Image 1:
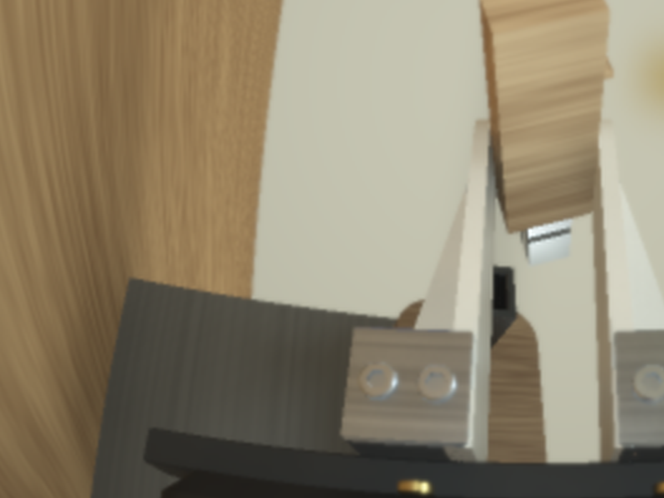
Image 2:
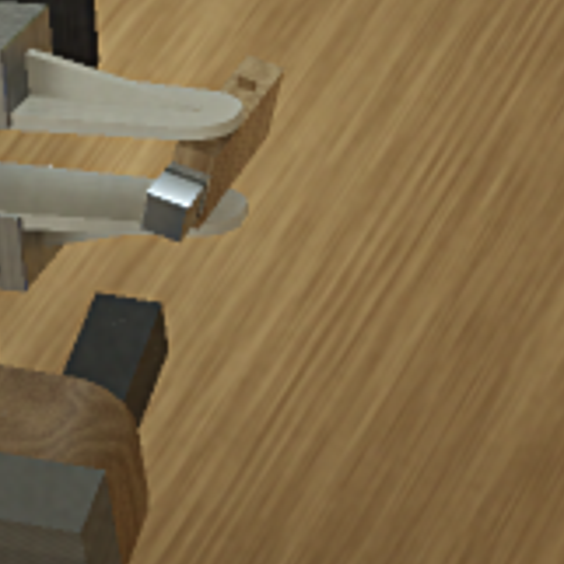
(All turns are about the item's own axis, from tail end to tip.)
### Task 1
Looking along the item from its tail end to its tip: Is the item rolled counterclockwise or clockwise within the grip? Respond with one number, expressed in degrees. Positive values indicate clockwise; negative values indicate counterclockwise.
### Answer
-16
